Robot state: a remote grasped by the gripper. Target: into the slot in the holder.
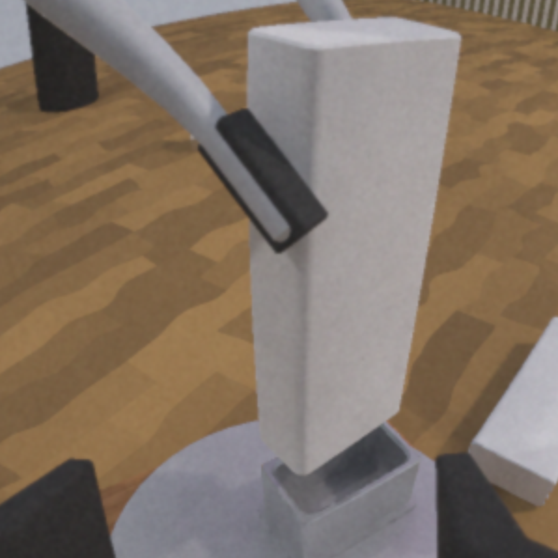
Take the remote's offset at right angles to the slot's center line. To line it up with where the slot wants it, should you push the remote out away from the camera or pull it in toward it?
Push out

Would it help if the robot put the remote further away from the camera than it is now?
Yes

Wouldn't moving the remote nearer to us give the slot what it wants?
No

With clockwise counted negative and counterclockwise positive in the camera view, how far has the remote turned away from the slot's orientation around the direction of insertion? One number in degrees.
+8°

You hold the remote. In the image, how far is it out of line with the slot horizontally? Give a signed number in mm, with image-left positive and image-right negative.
+3 mm

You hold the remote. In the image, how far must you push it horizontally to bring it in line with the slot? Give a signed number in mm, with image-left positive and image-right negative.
-3 mm

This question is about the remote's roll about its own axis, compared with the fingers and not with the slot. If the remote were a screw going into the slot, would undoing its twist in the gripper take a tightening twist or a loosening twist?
It would take a loosening twist of 16 degrees.

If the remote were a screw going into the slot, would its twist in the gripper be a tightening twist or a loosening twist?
It would be a tightening twist of 16 degrees.

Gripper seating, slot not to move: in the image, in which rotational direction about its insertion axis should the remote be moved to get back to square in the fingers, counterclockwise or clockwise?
Counterclockwise
